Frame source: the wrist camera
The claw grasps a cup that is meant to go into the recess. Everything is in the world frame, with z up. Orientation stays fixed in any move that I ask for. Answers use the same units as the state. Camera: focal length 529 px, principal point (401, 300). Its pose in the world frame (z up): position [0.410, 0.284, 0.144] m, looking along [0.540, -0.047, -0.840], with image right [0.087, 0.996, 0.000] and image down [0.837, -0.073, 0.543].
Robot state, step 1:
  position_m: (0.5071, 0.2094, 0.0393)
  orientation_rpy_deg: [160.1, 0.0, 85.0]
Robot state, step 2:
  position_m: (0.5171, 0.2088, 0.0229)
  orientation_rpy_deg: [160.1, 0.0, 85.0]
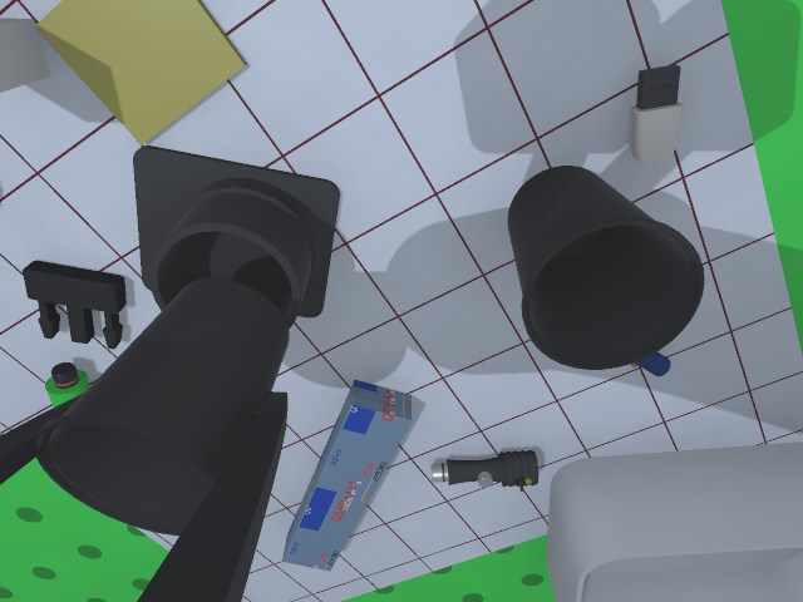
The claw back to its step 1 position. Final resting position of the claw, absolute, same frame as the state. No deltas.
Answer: (0.5071, 0.2094, 0.0393)
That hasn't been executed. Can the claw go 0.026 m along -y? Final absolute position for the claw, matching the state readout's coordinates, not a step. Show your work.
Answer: Now at (0.5171, 0.2088, 0.0229)
Move by (0.0000, -0.0260, 0.0000)
x: 0.5171 + 0.0000 = 0.5171
y: 0.2088 - 0.0260 = 0.1828
z: 0.0229 + 0.0000 = 0.0229
So: (0.5171, 0.1828, 0.0229)
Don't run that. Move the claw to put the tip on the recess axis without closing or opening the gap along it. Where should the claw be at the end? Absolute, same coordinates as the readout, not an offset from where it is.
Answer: (0.5063, 0.2079, 0.0229)
